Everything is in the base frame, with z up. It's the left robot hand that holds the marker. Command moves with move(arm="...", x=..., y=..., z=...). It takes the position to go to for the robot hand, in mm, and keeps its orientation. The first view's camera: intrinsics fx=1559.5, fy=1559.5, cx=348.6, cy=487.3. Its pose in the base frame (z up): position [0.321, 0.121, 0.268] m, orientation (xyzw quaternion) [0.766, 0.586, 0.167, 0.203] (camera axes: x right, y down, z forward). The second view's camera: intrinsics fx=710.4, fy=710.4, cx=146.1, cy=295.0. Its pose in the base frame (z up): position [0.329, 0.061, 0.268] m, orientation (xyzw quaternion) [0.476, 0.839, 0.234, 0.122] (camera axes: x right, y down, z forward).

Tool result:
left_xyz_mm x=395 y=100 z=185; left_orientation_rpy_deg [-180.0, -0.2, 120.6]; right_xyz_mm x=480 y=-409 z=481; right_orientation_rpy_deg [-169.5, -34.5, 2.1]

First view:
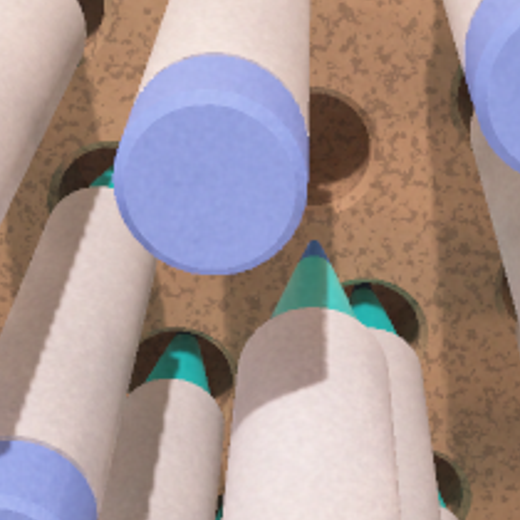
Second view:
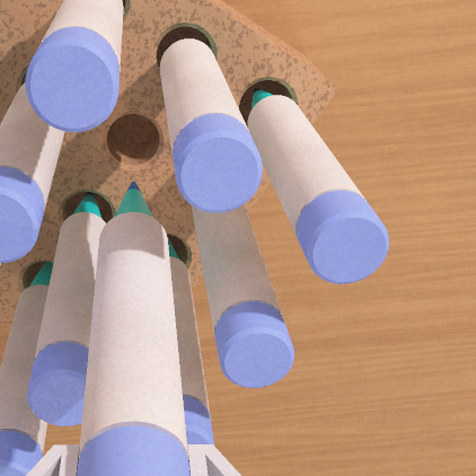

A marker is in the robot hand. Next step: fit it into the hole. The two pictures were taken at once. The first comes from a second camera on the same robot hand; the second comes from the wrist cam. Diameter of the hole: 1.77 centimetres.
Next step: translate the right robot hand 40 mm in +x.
move(arm="right", x=520, y=-409, z=481)

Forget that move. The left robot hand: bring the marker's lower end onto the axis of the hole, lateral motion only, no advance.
move(arm="left", x=395, y=100, z=185)
